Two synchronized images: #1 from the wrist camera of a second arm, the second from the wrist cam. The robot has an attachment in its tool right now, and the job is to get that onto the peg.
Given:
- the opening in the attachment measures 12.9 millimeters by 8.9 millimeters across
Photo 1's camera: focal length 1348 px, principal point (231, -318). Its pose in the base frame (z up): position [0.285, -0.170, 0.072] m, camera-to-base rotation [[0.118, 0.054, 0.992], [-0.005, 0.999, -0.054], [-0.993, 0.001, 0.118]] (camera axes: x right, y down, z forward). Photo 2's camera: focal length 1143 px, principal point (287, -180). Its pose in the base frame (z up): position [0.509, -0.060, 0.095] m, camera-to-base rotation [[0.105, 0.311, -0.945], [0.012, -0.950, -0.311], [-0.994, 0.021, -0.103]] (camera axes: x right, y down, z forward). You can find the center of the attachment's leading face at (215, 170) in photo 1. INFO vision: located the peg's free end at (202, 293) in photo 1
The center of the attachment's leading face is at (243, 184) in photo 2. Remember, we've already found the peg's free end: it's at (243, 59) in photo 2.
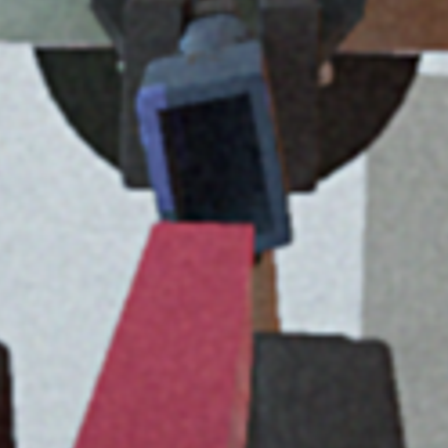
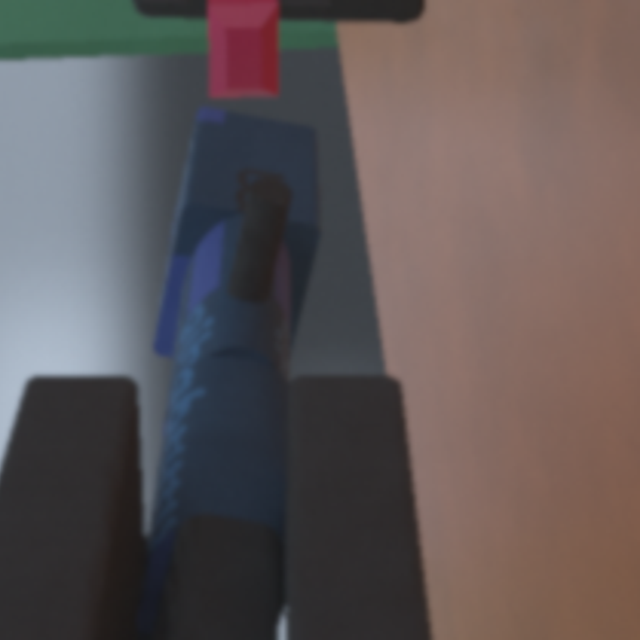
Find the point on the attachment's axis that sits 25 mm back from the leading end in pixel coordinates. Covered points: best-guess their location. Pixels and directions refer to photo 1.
(219, 109)
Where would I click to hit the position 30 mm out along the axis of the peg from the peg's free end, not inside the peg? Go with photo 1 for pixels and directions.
(223, 187)
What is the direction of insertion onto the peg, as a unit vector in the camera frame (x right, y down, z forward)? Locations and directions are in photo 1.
[-0.05, -0.09, -0.99]
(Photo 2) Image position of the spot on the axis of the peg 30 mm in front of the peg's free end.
(244, 220)
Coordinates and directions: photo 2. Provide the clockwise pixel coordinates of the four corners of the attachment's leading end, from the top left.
(198, 104), (319, 126), (286, 261), (169, 240)
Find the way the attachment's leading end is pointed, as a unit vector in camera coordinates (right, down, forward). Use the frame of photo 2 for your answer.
[0.01, -0.28, 0.96]
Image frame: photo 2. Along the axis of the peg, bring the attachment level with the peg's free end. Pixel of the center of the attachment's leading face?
(243, 98)
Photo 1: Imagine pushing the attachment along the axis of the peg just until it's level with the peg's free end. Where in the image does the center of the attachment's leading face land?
(201, 228)
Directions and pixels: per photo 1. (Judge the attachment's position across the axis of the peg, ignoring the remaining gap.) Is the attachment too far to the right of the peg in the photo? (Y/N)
N
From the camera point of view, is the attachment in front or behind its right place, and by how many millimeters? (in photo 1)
In front, 4.9 mm
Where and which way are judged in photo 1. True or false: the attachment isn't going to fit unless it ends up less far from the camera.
False
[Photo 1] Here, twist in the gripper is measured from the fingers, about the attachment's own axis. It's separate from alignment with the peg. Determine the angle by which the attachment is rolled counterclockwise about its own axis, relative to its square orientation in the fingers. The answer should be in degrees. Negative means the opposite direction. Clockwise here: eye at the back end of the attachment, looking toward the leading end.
-12
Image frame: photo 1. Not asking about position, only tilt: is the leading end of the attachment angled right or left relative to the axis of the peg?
Right
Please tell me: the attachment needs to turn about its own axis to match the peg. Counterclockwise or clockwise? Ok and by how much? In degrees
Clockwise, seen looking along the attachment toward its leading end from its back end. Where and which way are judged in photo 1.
12 deg counterclockwise
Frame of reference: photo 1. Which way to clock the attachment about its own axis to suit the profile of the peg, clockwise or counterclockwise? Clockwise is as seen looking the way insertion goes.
Counterclockwise
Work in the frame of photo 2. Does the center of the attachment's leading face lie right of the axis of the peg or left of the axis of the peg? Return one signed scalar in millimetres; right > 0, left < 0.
-0.1
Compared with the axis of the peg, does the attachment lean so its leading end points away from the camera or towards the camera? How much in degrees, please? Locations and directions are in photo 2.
0 deg
